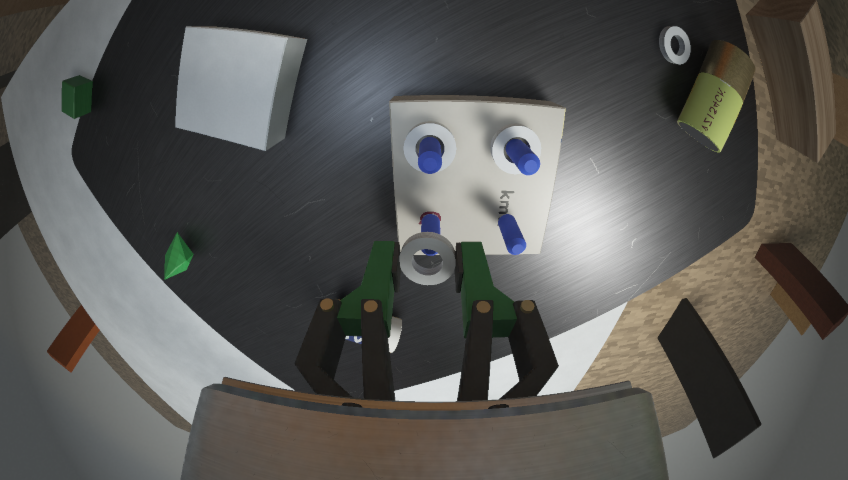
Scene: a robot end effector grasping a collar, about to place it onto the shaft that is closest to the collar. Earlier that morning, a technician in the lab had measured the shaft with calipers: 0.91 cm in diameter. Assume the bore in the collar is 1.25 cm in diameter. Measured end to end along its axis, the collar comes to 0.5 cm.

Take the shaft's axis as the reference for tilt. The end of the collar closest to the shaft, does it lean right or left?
It leans right.
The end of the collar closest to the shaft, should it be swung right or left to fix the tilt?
It should be swung left.
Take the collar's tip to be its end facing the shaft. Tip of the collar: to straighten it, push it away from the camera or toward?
Toward
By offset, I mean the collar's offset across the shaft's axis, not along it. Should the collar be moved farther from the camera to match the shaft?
Yes
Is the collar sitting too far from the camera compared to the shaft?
No
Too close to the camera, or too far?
Too close.
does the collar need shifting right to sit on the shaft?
yes
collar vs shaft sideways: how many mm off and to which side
1.0 mm, left
